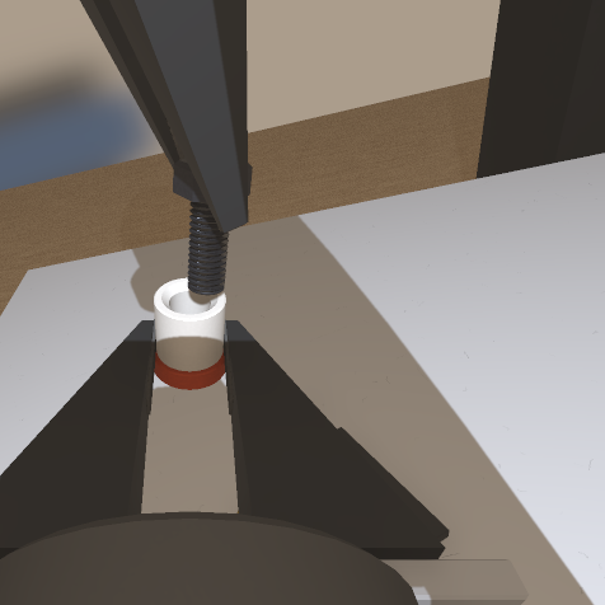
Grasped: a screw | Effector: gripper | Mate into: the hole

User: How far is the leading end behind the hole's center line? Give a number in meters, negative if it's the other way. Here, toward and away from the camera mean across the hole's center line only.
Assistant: 0.000
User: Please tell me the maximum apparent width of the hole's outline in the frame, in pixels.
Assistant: 42 px
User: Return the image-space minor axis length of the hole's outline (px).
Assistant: 25 px
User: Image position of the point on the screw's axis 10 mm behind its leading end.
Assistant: (208, 251)
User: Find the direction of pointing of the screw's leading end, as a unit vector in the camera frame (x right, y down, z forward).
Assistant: [-0.04, 0.87, 0.49]
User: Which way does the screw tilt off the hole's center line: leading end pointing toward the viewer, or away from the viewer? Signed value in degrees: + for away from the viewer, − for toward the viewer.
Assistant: -9
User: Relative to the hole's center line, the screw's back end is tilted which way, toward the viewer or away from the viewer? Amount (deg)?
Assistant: away, 9 degrees
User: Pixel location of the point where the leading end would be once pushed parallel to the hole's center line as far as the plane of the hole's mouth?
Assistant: (205, 296)
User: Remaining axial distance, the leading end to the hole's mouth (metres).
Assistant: 0.003 m
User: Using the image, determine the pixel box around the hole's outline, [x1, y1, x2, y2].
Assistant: [168, 285, 210, 309]
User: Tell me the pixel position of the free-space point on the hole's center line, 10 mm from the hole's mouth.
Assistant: (189, 264)
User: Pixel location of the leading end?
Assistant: (205, 287)
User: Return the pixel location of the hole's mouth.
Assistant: (189, 297)
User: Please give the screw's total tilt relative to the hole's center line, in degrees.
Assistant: 9 degrees
